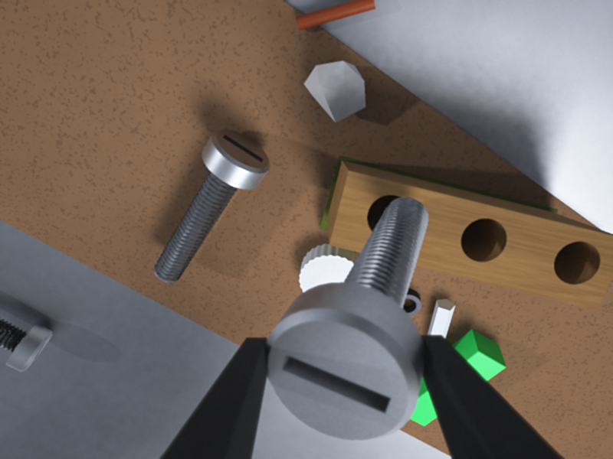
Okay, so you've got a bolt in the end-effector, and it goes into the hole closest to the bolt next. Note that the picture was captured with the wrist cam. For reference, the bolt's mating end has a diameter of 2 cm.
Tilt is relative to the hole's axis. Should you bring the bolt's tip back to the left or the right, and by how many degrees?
The left, 18°

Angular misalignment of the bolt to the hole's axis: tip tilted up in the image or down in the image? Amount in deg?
Up, 10°

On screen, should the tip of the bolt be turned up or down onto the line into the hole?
down
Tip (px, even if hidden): x=406, y=216
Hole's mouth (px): x=389, y=217
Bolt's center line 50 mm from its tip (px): x=385, y=265
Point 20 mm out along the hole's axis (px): x=396, y=226
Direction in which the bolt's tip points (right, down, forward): [0.34, -0.37, 0.86]
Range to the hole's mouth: 21.5 cm
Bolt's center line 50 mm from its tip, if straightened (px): x=433, y=244
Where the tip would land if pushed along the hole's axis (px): x=403, y=213
